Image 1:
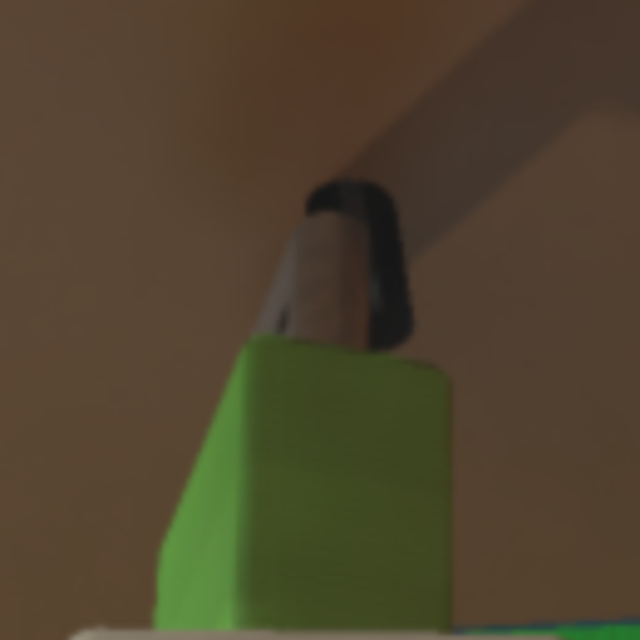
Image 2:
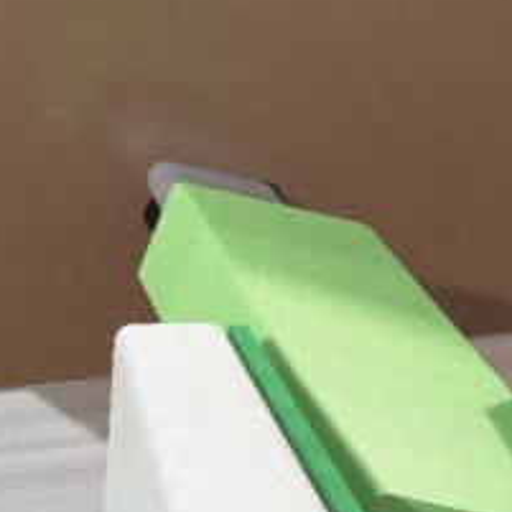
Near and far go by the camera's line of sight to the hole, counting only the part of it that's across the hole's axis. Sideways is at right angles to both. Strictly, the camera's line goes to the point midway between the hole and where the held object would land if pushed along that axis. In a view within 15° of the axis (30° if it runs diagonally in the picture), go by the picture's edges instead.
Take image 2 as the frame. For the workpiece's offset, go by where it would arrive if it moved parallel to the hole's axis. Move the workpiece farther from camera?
Yes

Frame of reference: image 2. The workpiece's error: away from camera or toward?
Toward the camera.

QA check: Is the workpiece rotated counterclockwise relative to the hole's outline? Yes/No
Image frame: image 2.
No

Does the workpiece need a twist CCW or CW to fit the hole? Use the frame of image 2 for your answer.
It needs a 22° twist CCW.
